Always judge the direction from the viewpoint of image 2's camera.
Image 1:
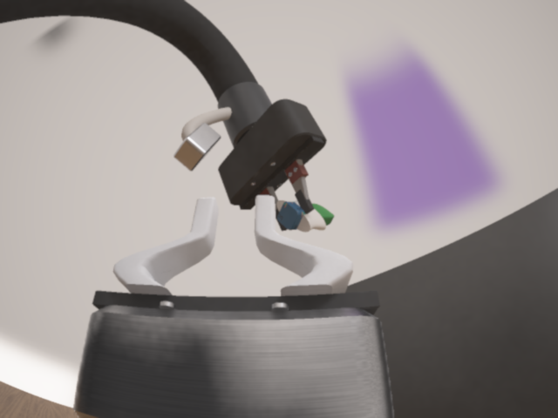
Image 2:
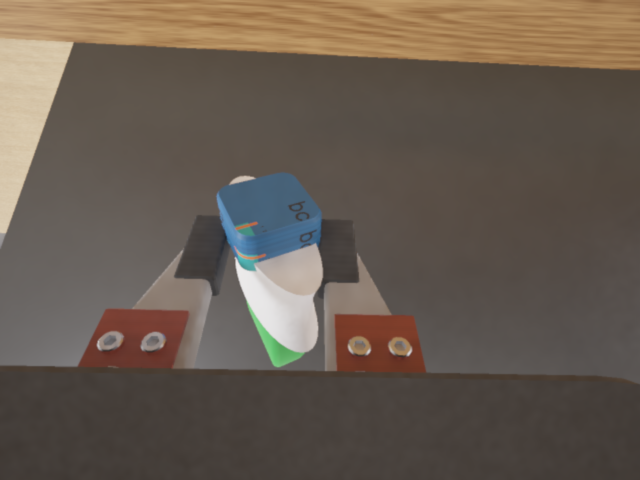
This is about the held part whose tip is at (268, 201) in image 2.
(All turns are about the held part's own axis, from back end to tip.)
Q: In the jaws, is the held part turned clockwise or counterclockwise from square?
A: counterclockwise
